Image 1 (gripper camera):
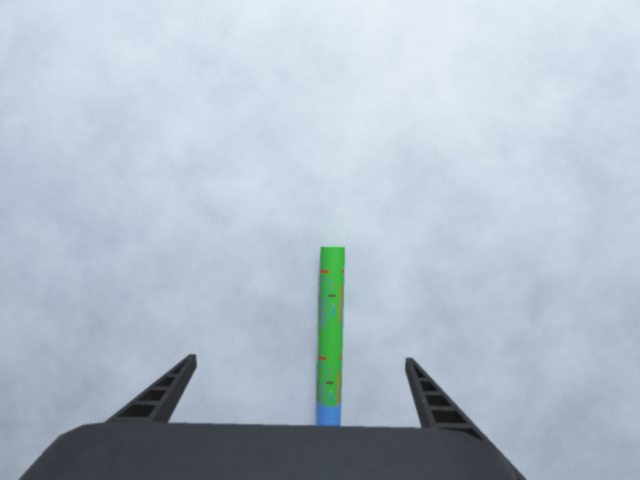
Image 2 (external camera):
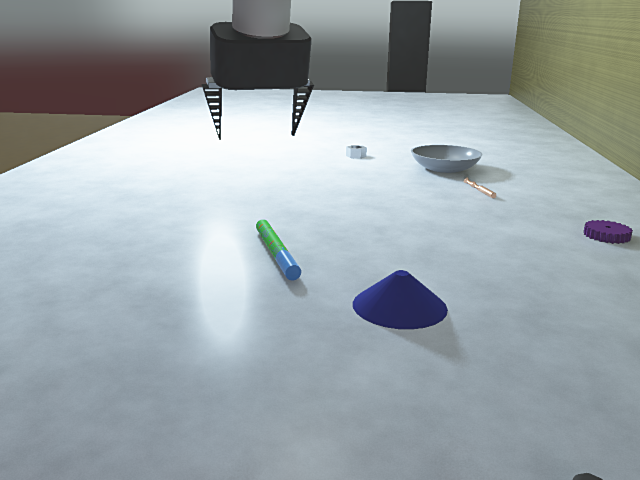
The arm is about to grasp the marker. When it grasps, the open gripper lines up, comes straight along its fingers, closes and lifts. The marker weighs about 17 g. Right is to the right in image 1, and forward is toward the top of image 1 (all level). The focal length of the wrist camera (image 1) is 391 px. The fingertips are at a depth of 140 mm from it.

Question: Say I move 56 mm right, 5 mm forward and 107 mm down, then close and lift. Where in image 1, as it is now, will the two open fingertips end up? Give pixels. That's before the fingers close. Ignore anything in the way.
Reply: (341, 298) and (460, 300)

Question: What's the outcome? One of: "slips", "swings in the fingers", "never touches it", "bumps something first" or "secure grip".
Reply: bumps something first
